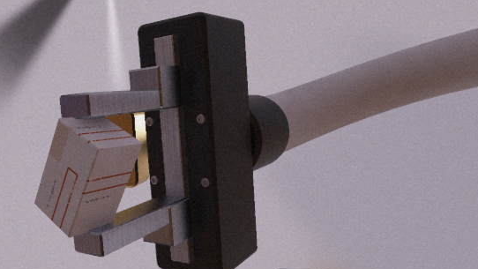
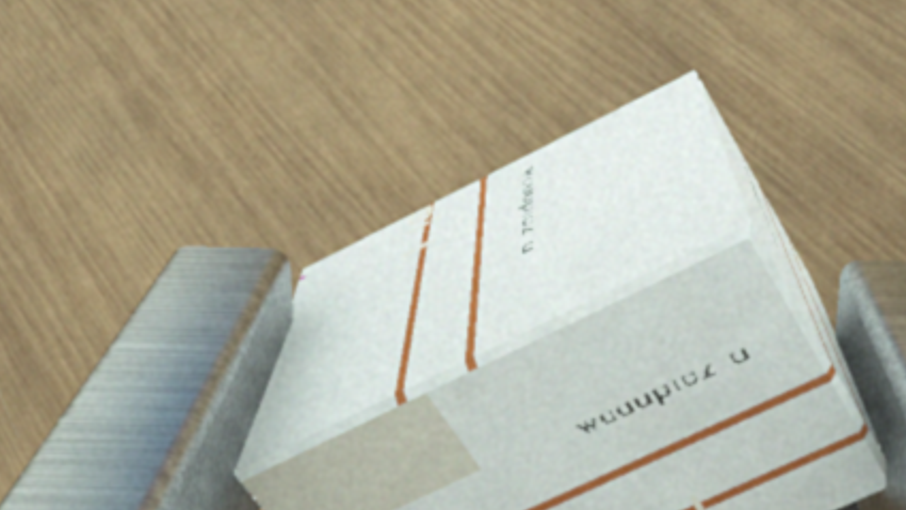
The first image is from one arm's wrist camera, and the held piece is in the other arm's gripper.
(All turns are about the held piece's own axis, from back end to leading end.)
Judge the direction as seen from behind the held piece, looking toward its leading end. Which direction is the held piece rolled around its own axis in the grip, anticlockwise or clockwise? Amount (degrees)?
anticlockwise, 30°
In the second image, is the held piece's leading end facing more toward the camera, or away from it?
away
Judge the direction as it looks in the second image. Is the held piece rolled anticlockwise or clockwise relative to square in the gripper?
anticlockwise
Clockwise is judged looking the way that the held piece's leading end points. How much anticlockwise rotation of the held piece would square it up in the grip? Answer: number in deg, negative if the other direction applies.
-30
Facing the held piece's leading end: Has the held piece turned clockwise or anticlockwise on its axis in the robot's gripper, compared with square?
clockwise
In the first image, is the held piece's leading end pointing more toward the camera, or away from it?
toward
